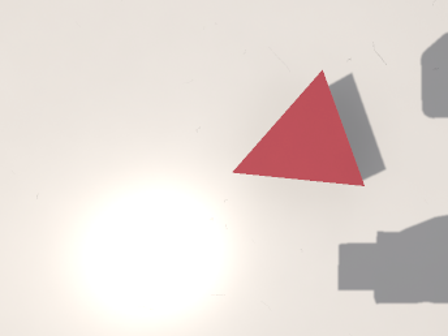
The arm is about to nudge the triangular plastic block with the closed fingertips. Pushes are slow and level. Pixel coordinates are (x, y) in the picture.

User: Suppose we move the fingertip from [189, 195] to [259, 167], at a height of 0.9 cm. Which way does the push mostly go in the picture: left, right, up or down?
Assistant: right

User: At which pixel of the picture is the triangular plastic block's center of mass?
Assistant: [306, 147]

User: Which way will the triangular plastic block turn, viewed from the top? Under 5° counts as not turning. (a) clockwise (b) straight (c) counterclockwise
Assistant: b
